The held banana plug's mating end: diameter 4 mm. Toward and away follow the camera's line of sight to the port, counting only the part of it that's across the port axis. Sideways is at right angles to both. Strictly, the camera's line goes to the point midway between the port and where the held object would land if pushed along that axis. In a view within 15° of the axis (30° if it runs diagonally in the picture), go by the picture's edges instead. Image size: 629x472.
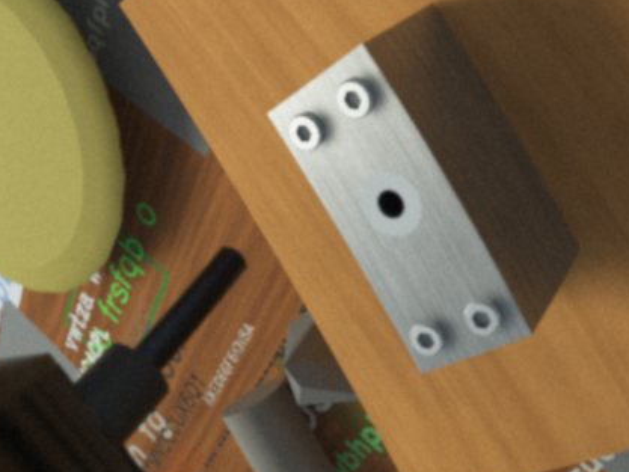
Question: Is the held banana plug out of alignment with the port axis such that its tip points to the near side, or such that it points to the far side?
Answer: near side

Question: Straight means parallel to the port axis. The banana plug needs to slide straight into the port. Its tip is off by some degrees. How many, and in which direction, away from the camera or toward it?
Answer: 14 degrees, toward the camera.

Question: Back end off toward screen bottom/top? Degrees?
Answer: Toward screen bottom, 13°

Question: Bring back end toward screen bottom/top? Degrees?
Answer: Toward screen top, 13°
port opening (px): [390, 204]
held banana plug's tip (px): [236, 255]
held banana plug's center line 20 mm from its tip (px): [127, 382]
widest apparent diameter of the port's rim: 31 px
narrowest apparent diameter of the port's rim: 25 px
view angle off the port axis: 36°
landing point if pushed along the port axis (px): [360, 162]
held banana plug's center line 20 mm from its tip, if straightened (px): [115, 338]
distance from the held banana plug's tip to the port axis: 7 mm
